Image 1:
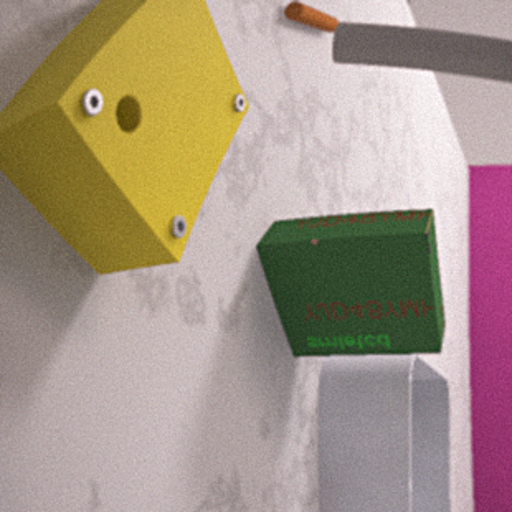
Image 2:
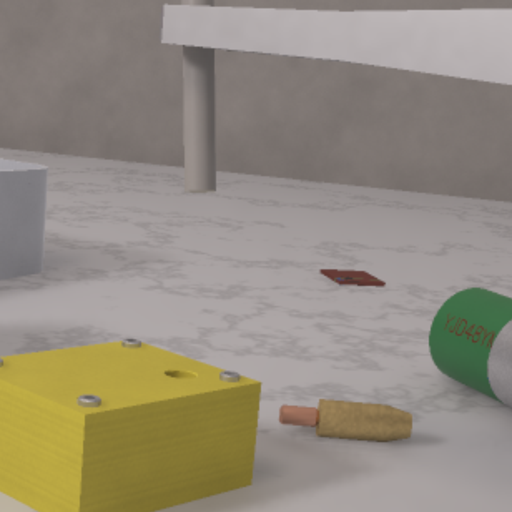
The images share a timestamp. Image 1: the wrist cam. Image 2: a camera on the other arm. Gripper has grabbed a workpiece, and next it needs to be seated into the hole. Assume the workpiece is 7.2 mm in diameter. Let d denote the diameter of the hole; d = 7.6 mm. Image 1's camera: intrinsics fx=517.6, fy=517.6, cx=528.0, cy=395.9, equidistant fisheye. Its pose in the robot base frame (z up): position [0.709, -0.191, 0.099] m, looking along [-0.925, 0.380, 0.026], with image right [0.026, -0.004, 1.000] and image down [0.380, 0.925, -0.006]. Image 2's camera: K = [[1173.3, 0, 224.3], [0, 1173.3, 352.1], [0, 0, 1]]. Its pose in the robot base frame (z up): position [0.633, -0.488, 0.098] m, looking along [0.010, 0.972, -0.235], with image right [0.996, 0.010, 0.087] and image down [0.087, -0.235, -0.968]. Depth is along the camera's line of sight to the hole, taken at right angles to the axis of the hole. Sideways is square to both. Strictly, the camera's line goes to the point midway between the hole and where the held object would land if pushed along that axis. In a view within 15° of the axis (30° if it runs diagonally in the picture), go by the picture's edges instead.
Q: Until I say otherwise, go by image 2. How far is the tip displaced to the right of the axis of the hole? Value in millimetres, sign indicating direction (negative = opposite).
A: 1
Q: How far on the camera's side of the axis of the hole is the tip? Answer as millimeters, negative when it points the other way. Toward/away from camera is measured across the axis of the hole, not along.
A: 4
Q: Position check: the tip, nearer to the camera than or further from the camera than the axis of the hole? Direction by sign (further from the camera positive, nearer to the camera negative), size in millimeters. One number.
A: -4
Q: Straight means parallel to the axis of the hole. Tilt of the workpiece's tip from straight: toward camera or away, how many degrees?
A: Toward, 10°
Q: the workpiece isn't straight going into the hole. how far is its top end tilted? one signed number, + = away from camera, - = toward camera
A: +10°
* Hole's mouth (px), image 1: (129, 114)
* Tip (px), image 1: (338, 42)
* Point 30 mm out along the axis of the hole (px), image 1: (261, 78)
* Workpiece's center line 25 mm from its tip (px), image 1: (492, 58)
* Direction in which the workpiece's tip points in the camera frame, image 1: [-0.98, -0.12, -0.18]
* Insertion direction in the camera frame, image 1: [-1.00, 0.01, -0.03]
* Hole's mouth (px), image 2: (180, 373)
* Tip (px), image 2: (200, 191)
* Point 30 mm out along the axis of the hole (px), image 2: (190, 250)
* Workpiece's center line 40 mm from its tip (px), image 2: (198, 13)
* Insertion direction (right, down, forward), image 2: [-0.09, 0.97, 0.23]
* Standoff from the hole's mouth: 44 mm
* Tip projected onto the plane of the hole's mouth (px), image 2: (185, 378)
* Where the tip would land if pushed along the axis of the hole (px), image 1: (125, 95)
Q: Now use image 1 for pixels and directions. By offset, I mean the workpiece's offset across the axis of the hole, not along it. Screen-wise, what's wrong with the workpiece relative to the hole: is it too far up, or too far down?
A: It's too far up on the screen.
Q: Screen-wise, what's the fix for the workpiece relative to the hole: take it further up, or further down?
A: Take it further down on the screen.
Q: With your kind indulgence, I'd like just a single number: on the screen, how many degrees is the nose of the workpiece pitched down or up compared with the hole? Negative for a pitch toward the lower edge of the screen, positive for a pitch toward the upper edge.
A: +11°
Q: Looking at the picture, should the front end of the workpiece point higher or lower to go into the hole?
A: lower
